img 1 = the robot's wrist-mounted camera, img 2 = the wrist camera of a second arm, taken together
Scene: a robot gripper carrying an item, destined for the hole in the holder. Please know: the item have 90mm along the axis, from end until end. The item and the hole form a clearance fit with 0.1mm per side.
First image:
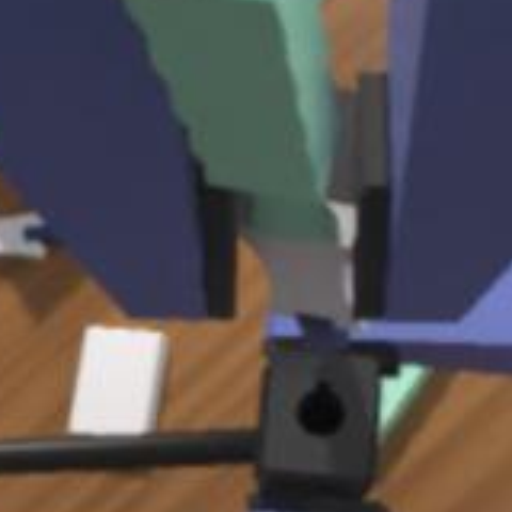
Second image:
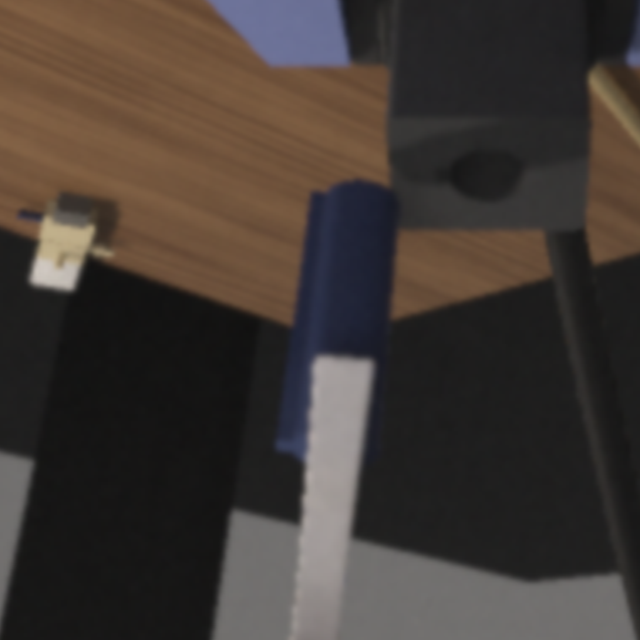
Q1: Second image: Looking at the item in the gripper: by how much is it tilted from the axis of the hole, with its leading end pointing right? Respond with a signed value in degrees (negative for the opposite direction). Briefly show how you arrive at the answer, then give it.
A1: Leading end at (361, 200)
20 mm back along its center line: (328, 514)
If it were straight, that would be at (338, 500)
The difference has a component of 11.2 px left
At about 19.08 px/mm, that's 11.2 / 19.08 = 0.6 mm
Its rear end leans asin(0.6 / 20) = 2° that way, so its leading end points right
So: 2
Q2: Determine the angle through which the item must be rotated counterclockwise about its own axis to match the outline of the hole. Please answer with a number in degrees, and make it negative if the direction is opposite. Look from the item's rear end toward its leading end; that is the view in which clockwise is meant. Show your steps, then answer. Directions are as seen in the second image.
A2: Across its leading end, its midline runs from (316, 196) to (407, 205)
Matched to the hole, that would run from (316, 199) to (407, 201)
So it's rolled about 7° clockwise
So: 7
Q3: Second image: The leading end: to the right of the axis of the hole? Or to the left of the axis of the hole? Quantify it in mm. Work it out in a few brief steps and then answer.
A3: Leading end at (361, 200), hole at (489, 176)
Gap along the axis ≈ 1.9 mm
Pushed straight in, it lands at (363, 176)
Its miss has a component of 125.1 px left
Scale that way ≈ 16.15 px/mm
Offset = 125.1 / 16.15 = 7.7 mm
So: 7.7 mm left
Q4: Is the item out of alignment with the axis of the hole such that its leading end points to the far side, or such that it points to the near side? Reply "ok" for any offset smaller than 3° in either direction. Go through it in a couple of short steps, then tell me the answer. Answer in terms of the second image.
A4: Leading end at (361, 200)
20 mm back along its center line: (328, 514)
If it were straight, that would be at (338, 500)
The difference has a component of 16.1 px to the far side
At about 9.36 px/mm, that's 16.1 / 9.36 = 1.7 mm
Its rear end leans asin(1.7 / 20) = 5° that way, so its leading end points to the near side
So: near side
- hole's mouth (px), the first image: (320, 412)
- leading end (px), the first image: (327, 335)
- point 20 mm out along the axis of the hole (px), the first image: (325, 388)
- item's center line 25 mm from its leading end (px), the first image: (310, 278)
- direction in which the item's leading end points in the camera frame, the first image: [0.07, 0.22, 0.97]
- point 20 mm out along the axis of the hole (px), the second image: (487, 466)
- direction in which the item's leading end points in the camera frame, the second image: [0.03, -0.77, 0.64]
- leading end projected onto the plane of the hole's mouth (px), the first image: (326, 338)
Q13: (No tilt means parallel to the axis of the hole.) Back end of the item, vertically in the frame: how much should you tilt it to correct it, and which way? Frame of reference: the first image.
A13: 2°, down
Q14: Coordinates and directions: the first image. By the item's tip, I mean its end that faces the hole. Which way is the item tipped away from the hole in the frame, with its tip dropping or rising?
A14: dropping
